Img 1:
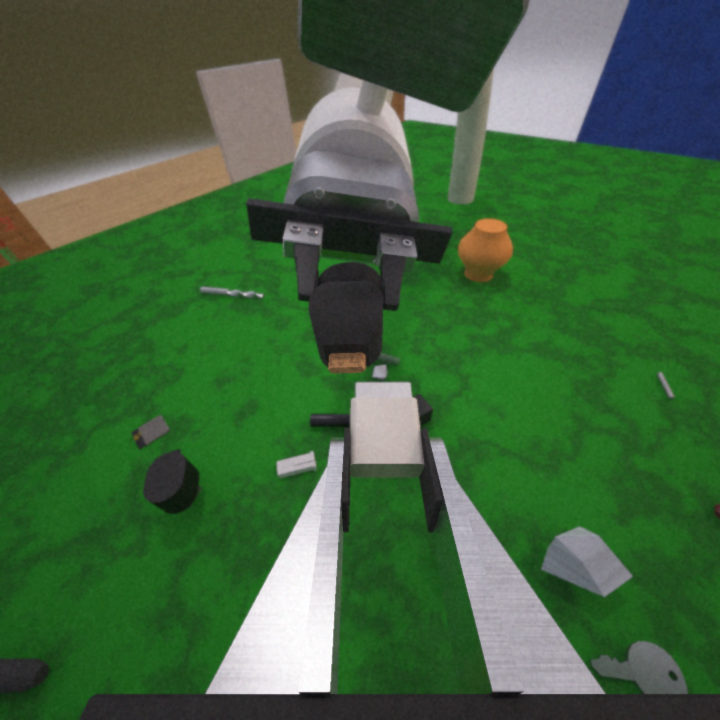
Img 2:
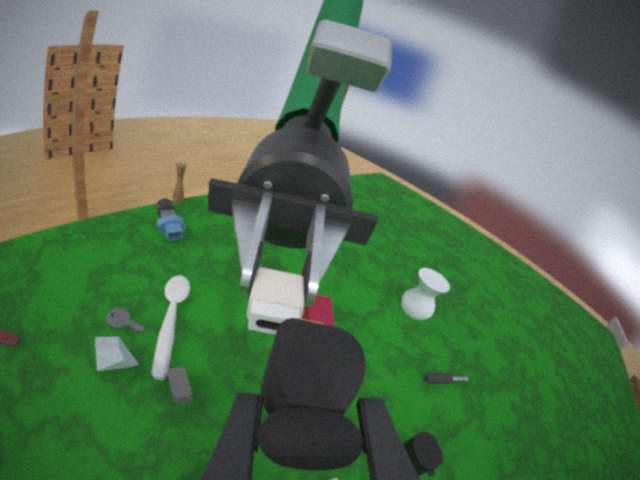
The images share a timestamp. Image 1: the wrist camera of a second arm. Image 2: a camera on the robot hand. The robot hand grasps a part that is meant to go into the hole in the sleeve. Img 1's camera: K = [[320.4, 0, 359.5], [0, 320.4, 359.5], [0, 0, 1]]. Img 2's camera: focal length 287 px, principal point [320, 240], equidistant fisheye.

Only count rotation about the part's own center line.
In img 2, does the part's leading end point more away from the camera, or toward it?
away
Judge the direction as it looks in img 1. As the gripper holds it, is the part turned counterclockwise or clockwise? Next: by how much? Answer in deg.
11° counterclockwise
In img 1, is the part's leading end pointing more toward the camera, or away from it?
toward
